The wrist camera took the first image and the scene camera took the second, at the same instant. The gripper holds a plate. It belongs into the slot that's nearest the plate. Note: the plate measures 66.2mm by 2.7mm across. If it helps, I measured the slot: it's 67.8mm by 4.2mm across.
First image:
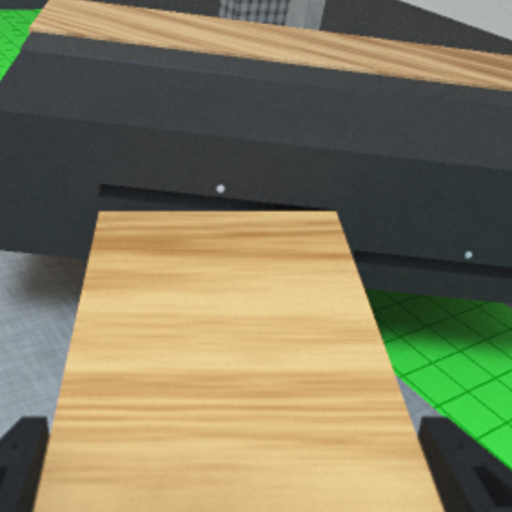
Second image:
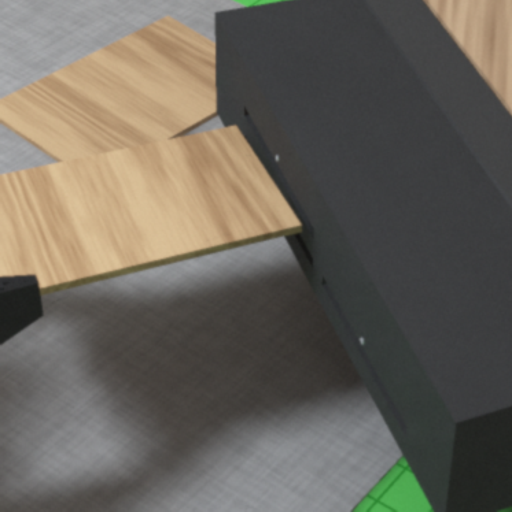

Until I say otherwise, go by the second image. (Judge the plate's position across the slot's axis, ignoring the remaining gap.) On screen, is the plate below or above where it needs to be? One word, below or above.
below

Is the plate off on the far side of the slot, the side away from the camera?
Yes

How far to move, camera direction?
1.2 mm toward the camera.

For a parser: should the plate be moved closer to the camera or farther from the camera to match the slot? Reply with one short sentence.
It should be moved closer to the camera.
